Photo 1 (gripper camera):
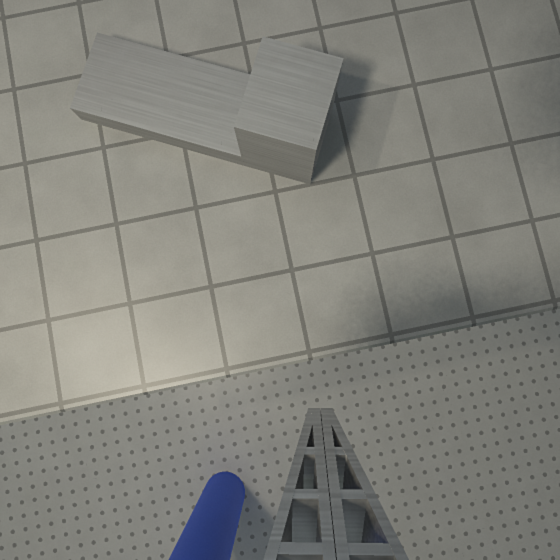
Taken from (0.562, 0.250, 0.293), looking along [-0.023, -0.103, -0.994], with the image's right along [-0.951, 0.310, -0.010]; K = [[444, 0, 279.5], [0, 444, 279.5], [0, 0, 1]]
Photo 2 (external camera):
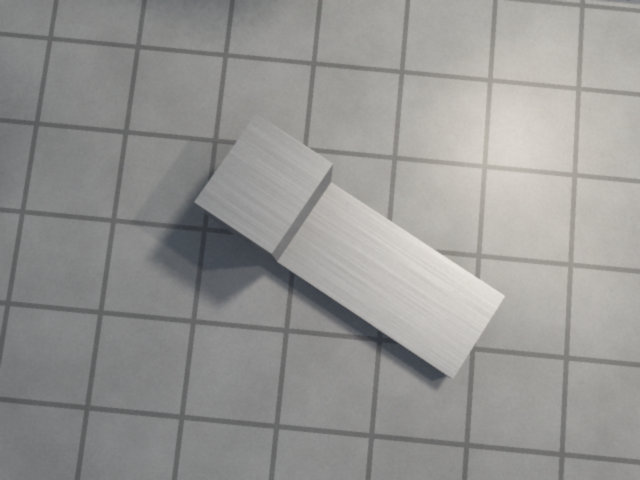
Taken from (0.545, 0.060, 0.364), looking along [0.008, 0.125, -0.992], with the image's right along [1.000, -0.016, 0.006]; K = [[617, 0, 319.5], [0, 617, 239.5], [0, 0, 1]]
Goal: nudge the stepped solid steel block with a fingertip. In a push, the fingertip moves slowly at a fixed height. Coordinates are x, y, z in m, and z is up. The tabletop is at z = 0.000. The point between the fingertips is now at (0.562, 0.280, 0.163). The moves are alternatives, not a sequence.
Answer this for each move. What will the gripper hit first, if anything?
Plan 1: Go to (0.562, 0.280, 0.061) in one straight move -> Nothing
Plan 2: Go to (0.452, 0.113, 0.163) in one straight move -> Nothing
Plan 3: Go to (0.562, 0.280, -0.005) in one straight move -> The table
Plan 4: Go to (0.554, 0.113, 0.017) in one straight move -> The stepped solid steel block
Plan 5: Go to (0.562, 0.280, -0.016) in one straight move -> The table
